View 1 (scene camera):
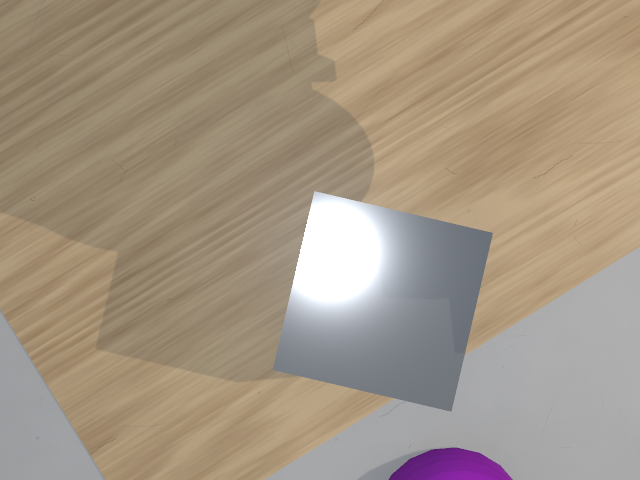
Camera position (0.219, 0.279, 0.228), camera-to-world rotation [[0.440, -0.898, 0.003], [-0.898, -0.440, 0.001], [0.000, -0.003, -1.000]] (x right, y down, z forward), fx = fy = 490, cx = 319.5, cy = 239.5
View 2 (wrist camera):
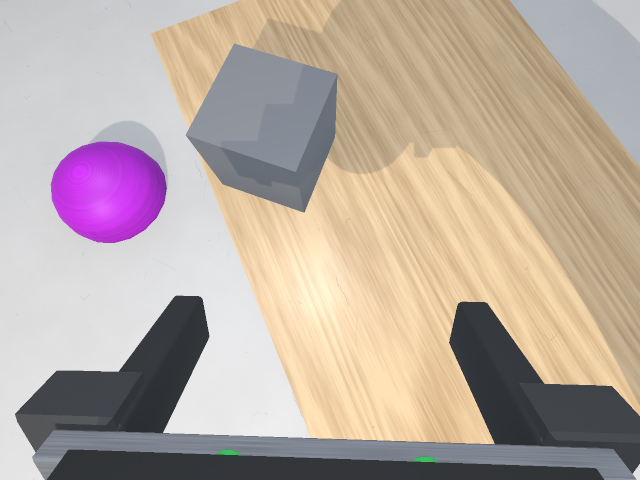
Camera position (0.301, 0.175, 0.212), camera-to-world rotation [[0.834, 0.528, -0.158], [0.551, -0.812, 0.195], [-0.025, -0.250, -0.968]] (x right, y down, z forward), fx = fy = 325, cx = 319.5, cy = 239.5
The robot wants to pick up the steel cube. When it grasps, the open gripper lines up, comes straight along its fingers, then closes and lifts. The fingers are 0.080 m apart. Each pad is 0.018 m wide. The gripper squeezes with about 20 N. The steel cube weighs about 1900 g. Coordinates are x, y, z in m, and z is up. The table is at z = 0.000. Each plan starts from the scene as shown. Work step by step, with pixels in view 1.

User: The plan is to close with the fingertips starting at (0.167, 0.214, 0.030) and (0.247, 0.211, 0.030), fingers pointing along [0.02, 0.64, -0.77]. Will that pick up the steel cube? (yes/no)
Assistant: Open fingertips: (408, 428) and (501, 253)
Their height above the table: 0.030 m
Way in: clear.
The fingers overlap it by 0.009 m from their tips.
They meet a corner or a slope.
That's too steep for friction to hold.
Answer: no

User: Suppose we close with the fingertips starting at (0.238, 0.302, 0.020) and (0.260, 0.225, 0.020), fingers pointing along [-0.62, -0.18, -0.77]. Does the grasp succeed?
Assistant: Open fingertips: (291, 177) and (476, 210)
Their height above the table: 0.020 m
Way in: clear.
Between the pads: nothing. They close 0.002 m to the side of it.
Answer: No.
